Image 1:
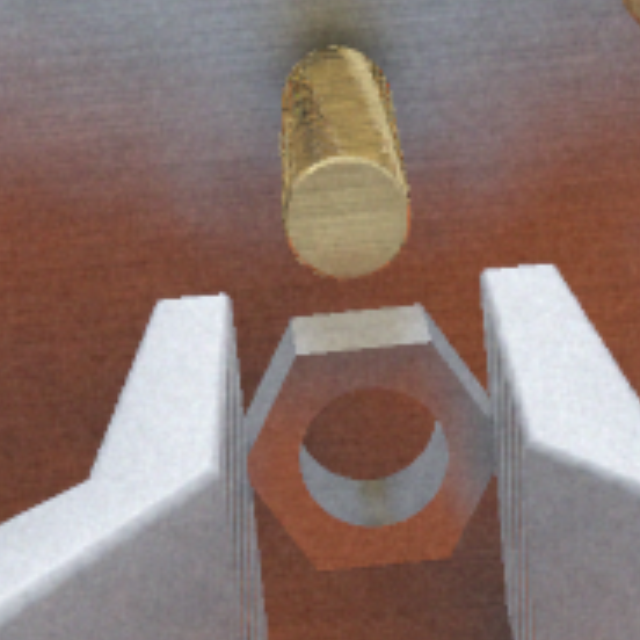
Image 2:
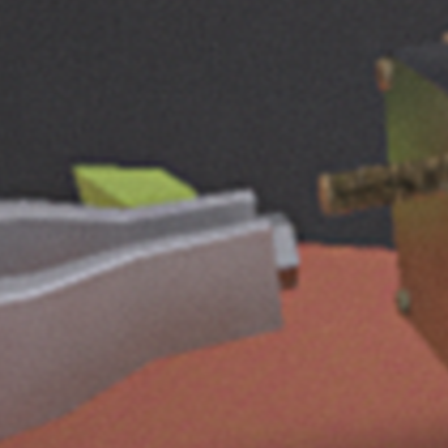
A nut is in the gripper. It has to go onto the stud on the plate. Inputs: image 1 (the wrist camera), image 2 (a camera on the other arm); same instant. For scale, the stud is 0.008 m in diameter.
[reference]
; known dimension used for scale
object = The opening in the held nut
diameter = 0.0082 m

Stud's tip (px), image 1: (347, 219)
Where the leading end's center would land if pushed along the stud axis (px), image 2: (328, 243)
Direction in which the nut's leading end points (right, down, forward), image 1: [-0.01, -0.25, 0.97]
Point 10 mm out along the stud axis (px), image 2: (273, 204)
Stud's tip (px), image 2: (323, 195)
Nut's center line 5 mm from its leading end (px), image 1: (371, 445)
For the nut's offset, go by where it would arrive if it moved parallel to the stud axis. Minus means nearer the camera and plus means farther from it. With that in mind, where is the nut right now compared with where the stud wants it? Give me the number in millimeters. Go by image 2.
+3.3 mm
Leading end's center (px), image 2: (290, 250)
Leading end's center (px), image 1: (365, 414)
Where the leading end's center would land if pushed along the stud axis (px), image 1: (361, 369)
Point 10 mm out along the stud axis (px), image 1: (351, 269)
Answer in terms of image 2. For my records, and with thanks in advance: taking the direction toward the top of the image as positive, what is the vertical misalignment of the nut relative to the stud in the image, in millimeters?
-9.0 mm
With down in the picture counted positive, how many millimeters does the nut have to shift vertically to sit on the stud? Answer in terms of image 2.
-9.0 mm
